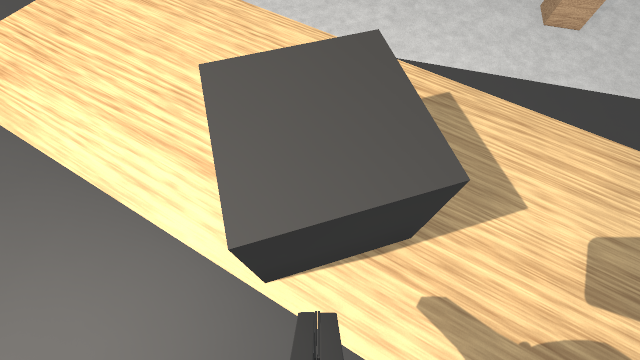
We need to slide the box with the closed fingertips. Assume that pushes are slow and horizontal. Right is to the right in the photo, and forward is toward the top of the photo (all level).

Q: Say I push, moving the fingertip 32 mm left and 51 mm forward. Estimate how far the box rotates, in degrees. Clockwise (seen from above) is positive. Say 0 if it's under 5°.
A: 19

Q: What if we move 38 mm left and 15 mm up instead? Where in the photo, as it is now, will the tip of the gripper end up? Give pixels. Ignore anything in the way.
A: (199, 316)

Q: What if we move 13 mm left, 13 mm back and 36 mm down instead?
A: (288, 351)
